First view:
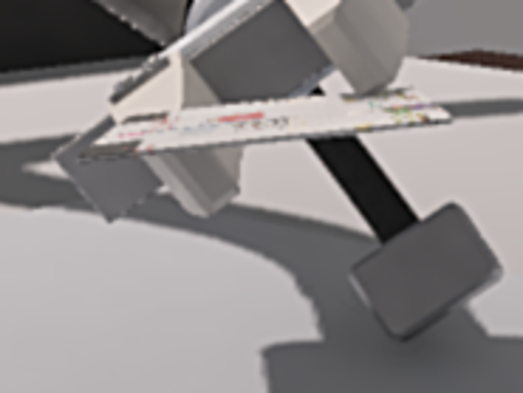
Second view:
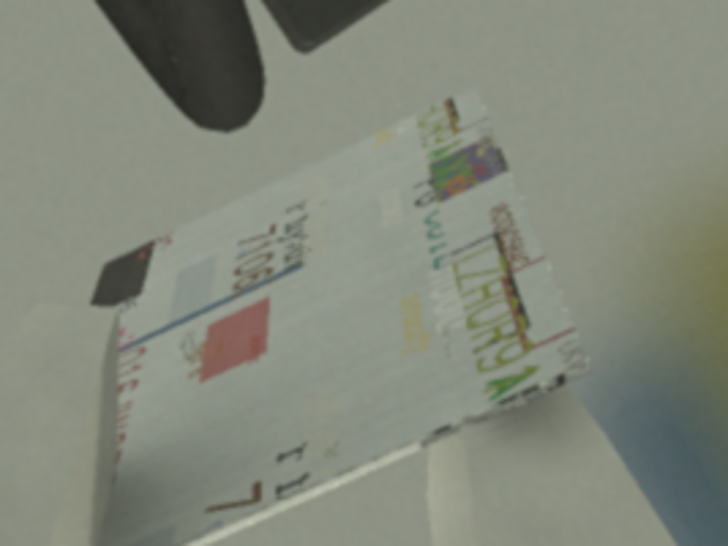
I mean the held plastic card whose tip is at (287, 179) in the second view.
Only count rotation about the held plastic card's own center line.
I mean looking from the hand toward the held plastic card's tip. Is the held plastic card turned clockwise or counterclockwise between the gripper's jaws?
counterclockwise
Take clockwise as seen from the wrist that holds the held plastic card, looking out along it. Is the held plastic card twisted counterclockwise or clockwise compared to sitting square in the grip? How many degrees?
counterclockwise, 30 degrees
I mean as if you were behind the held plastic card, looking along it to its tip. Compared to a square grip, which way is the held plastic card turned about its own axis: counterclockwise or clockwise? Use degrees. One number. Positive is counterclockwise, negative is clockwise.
+30
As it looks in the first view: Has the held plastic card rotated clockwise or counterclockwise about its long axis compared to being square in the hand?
clockwise
